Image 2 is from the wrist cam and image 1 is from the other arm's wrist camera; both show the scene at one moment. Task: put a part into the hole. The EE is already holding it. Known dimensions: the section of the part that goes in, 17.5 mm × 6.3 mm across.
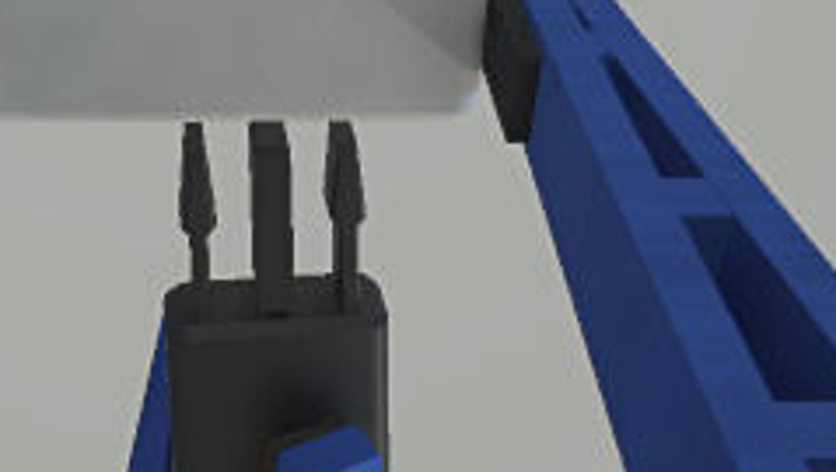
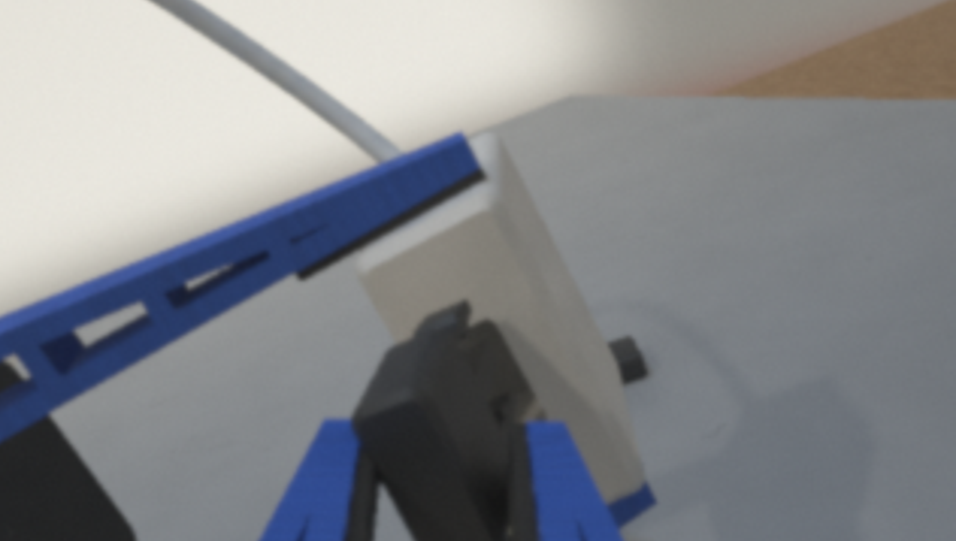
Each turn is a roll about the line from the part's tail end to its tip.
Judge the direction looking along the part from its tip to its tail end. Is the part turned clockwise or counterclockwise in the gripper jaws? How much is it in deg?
clockwise, 27°

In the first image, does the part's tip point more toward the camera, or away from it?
toward

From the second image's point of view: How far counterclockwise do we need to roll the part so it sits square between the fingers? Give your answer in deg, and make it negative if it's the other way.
-27
